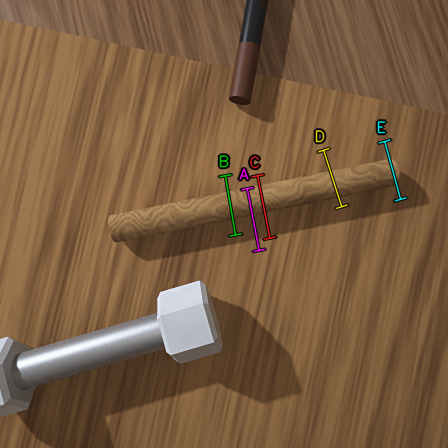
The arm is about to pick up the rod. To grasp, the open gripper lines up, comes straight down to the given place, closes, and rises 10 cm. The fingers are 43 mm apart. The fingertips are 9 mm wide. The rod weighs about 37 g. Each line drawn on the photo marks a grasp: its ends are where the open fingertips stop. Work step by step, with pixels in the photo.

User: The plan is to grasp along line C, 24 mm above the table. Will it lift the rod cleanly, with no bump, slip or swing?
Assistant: Open fingertips: (257, 175) and (269, 238)
Way in: clear.
Between the pads: nothing. They close 4 mm short of it.
Answer: No.
